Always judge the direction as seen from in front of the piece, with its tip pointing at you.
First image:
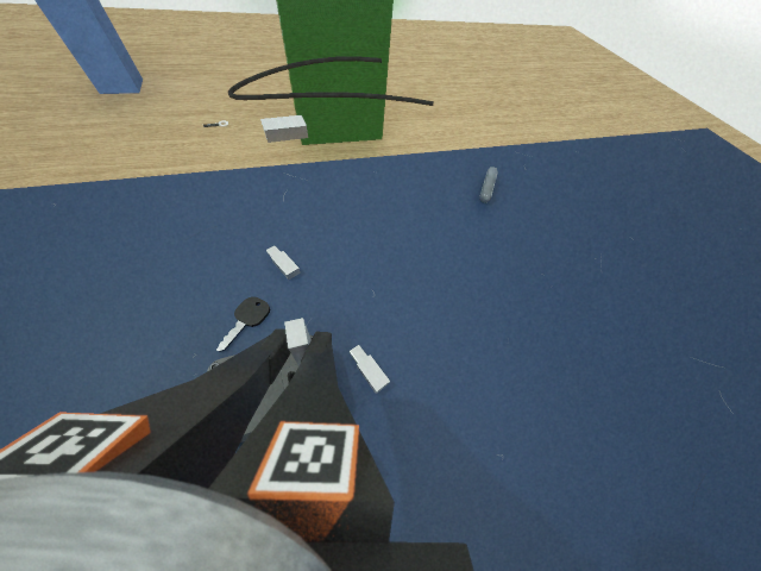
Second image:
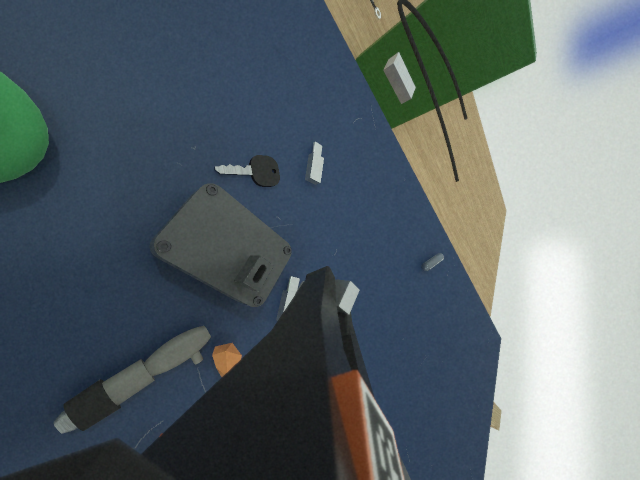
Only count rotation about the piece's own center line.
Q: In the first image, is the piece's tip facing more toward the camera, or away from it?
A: Away

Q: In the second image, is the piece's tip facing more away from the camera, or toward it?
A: Away

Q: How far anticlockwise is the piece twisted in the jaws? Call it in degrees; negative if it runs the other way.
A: -19
